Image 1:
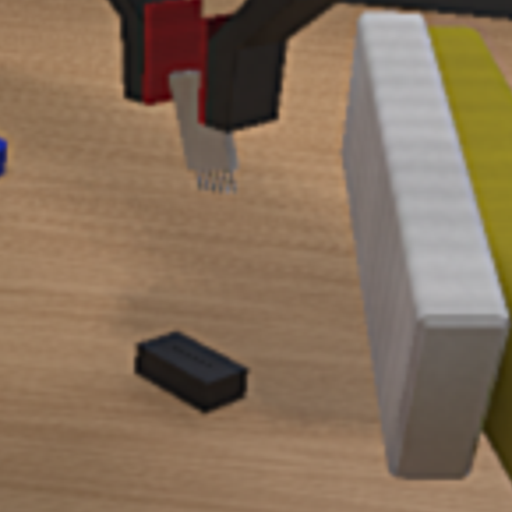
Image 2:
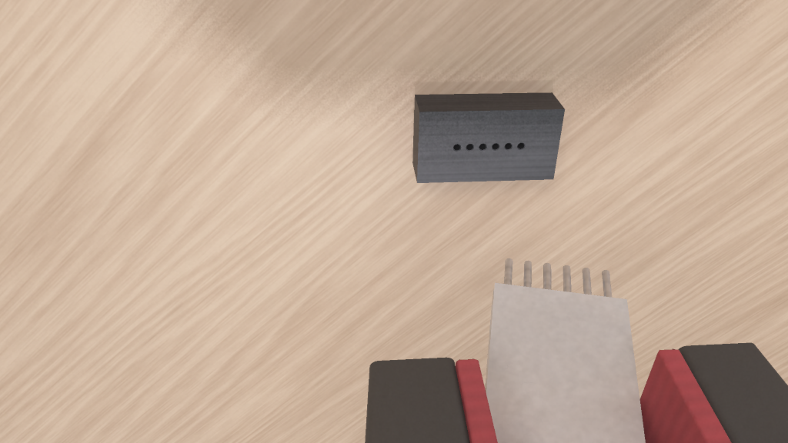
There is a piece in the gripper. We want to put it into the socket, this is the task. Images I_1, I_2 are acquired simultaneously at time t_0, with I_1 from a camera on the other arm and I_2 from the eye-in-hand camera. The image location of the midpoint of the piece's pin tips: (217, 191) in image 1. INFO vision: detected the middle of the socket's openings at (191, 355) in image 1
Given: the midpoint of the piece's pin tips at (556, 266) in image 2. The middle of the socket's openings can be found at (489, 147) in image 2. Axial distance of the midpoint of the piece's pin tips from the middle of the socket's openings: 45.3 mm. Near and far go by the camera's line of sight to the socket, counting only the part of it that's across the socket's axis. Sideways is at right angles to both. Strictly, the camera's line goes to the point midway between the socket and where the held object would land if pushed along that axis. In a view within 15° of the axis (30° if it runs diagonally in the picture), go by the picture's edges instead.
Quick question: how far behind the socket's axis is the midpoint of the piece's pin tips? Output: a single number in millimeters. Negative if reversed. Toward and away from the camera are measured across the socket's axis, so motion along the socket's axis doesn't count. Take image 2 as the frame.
-4

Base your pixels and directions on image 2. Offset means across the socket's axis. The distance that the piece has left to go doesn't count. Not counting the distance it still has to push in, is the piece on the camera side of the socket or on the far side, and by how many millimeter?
On the camera side, 4 mm.

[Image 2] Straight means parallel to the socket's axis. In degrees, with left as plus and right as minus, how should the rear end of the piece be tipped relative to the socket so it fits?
-16.6°

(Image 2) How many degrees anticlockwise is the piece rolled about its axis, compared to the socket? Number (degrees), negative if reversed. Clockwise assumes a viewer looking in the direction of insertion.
0.0

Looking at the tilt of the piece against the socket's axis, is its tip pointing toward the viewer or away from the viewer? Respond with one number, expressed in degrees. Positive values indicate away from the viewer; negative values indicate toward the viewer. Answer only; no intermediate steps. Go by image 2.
-1.5
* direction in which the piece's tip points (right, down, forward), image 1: [0.19, 0.97, 0.15]
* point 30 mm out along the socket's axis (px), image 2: (527, 230)
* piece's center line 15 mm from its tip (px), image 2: (558, 356)
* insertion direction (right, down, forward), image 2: [-0.08, -0.54, 0.84]
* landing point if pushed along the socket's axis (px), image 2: (489, 127)
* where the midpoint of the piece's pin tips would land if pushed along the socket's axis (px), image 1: (201, 351)
